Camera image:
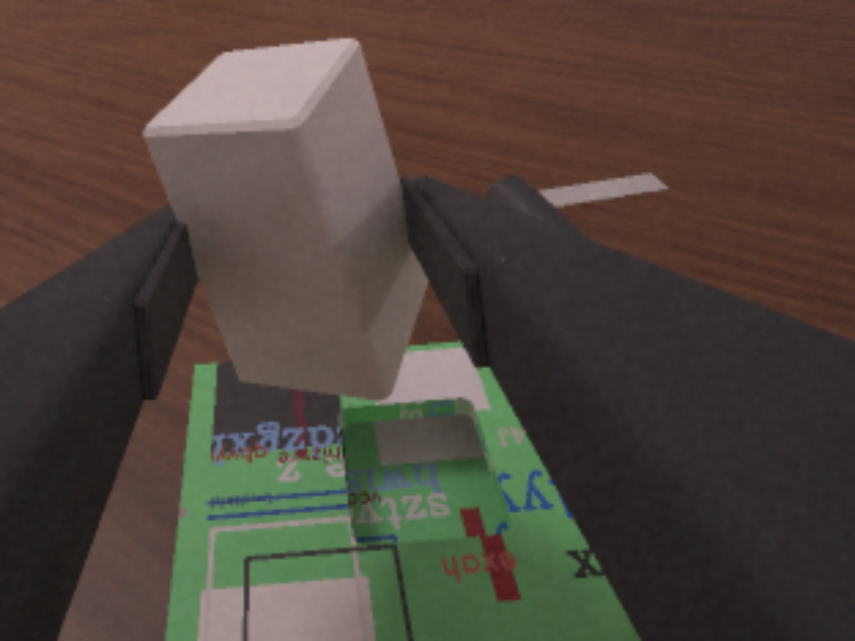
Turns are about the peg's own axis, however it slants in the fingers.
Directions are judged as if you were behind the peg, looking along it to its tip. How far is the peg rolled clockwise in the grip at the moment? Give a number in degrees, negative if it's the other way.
26
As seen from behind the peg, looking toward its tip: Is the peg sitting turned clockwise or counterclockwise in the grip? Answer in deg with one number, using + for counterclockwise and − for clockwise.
-26
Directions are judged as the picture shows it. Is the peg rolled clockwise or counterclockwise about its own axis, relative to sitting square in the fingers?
Clockwise
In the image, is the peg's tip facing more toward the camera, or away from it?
Away
